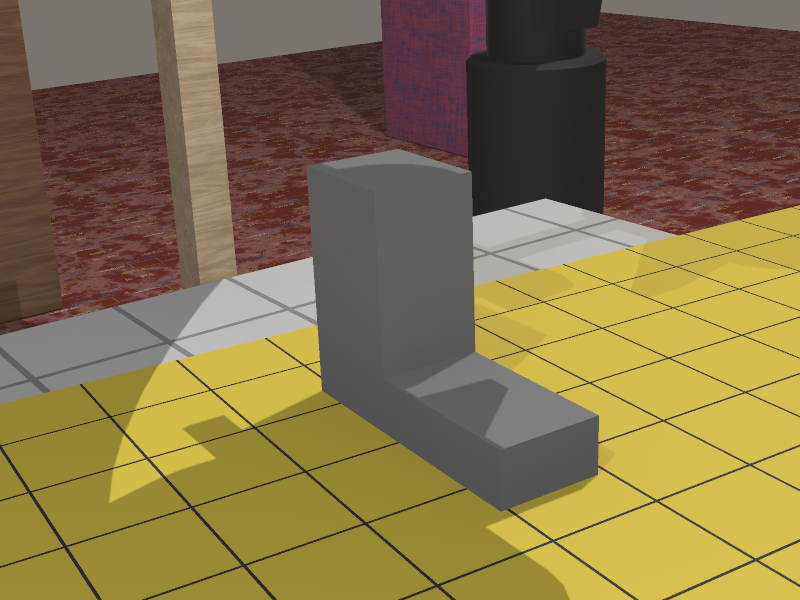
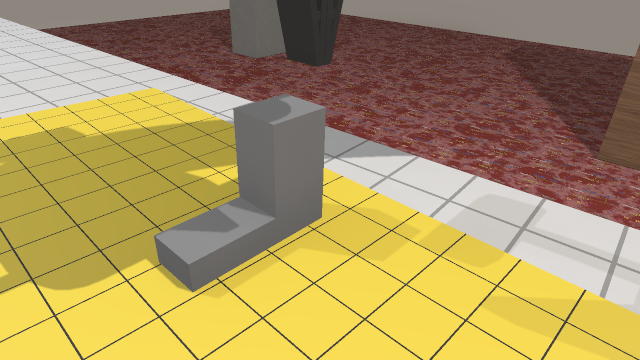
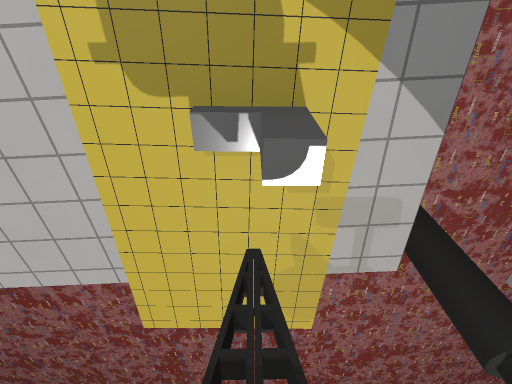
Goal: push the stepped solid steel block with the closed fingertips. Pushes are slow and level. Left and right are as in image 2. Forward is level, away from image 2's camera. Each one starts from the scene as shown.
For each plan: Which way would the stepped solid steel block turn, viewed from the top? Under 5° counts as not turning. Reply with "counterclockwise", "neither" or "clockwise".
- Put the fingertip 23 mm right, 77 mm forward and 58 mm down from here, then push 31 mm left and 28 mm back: neither
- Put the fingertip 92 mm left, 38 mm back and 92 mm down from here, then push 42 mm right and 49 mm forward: neither
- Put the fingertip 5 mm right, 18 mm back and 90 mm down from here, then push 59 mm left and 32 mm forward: clockwise
